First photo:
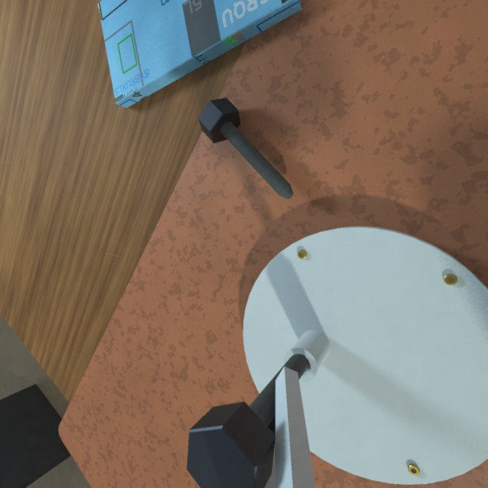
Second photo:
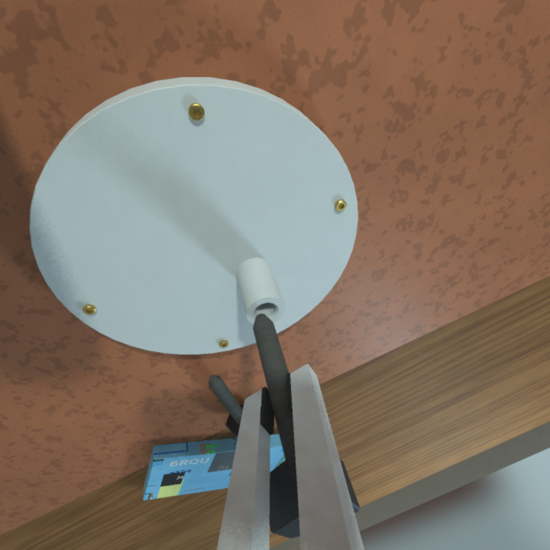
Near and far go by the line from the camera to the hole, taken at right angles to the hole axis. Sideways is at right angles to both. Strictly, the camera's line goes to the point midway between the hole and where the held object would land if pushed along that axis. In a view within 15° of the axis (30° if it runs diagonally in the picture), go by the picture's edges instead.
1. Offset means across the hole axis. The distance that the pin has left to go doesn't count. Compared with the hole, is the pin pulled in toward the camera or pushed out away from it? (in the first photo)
Pulled in
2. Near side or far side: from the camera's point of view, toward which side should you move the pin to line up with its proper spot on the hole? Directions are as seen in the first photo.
Far side
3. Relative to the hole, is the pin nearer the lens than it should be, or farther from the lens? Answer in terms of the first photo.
Nearer
